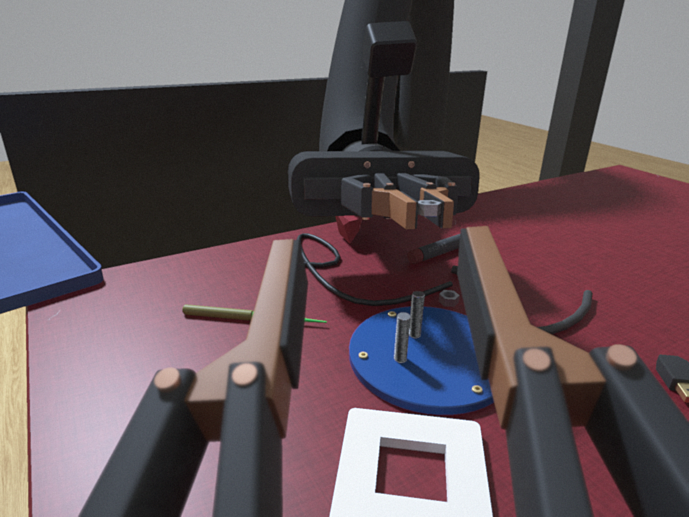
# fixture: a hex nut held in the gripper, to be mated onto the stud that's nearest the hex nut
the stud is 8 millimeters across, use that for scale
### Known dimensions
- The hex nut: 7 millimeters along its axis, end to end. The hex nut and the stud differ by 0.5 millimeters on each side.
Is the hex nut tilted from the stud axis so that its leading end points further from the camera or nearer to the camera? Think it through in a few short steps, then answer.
Leading end at (428, 214)
10 mm back along its center line: (429, 196)
If it were straight, that would be at (429, 197)
The difference has a component of 0.9 px further from the camera
At about 0.58 px/mm, that's 0.9 / 0.58 = 1.6 mm
Its upper end leans asin(1.6 / 10) = 9° that way, so its leading end points nearer to the camera
So: Nearer
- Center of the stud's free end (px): (418, 293)
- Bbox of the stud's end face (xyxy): [412, 290, 424, 297]
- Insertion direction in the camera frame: [-0.02, 0.90, 0.44]
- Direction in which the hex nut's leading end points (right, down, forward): [-0.01, 0.95, 0.30]
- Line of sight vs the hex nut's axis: 78°
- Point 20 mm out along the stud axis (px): (421, 265)
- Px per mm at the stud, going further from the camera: 0.8
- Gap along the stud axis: 53.6 mm
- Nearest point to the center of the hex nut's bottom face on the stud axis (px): (426, 214)
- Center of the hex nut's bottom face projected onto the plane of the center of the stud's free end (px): (420, 293)
